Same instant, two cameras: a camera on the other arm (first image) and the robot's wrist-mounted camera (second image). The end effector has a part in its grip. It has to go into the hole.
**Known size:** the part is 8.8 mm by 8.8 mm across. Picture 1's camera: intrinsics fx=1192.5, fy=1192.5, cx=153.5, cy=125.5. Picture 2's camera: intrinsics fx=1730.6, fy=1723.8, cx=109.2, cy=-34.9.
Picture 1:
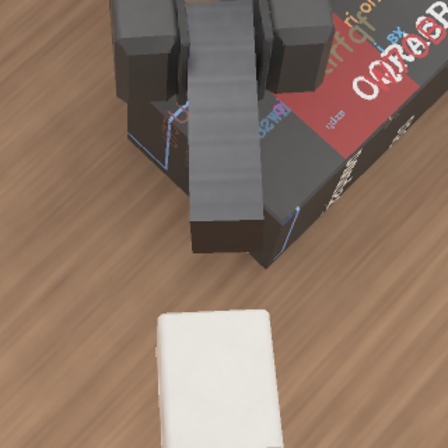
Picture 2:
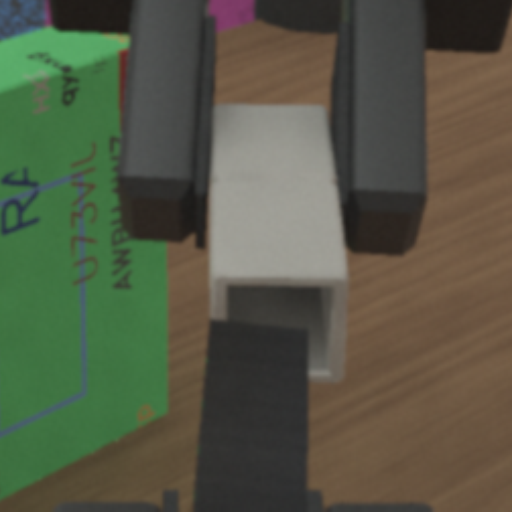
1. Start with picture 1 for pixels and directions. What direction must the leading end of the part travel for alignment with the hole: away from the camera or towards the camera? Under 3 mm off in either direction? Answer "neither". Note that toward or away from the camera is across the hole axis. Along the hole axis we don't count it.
away

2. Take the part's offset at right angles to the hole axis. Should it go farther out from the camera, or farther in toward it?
Farther out from the camera, 3.9 mm.

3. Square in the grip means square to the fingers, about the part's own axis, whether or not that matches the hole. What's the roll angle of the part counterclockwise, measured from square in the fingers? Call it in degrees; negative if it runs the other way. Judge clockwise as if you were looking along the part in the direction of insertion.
-4

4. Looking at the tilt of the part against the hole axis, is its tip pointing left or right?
left

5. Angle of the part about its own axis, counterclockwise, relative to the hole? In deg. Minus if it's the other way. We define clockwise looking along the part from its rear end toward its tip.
-4

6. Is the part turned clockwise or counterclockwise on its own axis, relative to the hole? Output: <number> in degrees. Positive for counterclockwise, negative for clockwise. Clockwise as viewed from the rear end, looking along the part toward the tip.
-4
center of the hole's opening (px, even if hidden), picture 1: x=210, y=330
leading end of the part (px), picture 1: x=227, y=236
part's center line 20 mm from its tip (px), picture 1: x=222, y=99
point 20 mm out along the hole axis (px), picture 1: x=198, y=185
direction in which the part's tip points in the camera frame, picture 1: [0.00, 0.85, -0.53]
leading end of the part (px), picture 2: x=254, y=363
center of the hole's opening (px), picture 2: x=278, y=330
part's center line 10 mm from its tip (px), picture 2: x=250, y=438
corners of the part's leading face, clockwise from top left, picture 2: x=209, y=318, x=308, y=329, x=298, y=407, x=201, y=396
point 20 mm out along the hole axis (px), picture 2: x=286, y=473
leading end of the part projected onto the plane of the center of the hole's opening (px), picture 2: x=251, y=294
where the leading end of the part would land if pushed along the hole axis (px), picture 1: x=234, y=316

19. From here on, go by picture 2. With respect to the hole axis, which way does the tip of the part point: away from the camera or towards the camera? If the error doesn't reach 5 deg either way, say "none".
none
